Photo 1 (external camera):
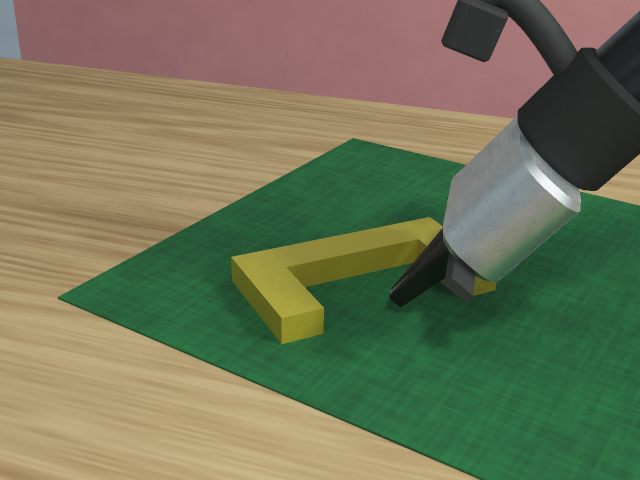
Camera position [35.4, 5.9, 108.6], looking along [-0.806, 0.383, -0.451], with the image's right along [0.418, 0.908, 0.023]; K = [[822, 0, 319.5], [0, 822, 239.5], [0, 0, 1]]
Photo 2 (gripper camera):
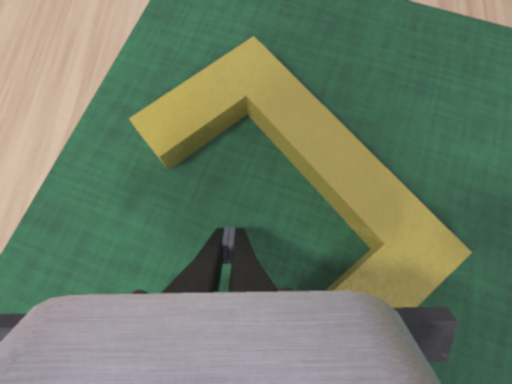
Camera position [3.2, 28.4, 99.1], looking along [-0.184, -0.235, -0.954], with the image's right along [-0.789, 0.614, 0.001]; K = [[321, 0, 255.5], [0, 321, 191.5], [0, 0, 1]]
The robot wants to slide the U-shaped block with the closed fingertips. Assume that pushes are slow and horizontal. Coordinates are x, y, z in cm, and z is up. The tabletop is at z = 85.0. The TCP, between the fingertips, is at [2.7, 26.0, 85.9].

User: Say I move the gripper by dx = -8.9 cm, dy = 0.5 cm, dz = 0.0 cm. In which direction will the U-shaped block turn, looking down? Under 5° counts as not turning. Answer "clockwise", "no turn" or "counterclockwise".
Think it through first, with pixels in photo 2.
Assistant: The push goes from [230, 236] to [391, 126].
In photo 2, it goes mostly right.
The center of mass is at [302, 174].
The push's line passes below the center of mass.
Pushing right, below the center of mass, turns it counterclockwise.
Answer: counterclockwise
